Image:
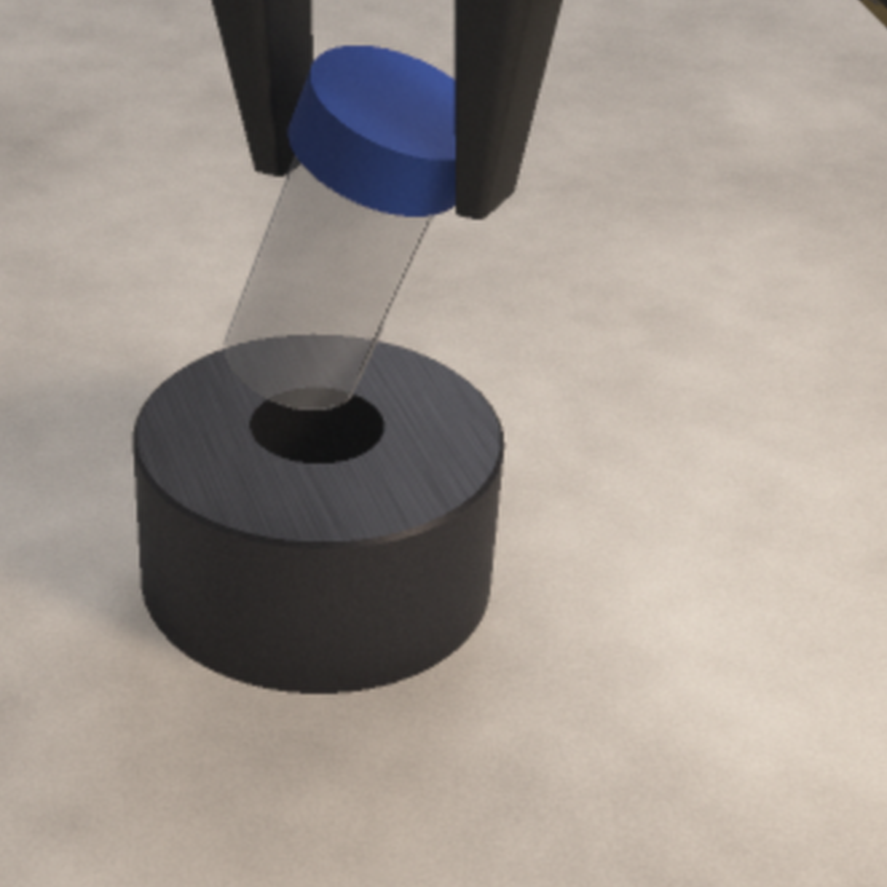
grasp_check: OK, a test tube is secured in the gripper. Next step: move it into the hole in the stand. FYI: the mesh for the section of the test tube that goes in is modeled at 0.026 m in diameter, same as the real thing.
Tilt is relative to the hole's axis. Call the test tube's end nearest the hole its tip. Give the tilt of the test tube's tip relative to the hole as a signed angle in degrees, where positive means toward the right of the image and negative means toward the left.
-18°
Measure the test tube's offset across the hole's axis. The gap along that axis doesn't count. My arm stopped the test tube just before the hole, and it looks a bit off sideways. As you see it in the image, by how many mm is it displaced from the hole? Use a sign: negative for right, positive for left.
+5 mm
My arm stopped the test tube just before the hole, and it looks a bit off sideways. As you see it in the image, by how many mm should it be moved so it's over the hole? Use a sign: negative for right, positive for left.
-5 mm
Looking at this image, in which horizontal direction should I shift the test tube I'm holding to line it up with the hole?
To the right.
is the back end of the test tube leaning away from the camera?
no
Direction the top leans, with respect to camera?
Toward the camera.
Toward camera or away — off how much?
14 mm toward the camera.
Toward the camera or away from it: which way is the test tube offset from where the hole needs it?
Toward
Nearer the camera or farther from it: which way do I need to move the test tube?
Farther from it.
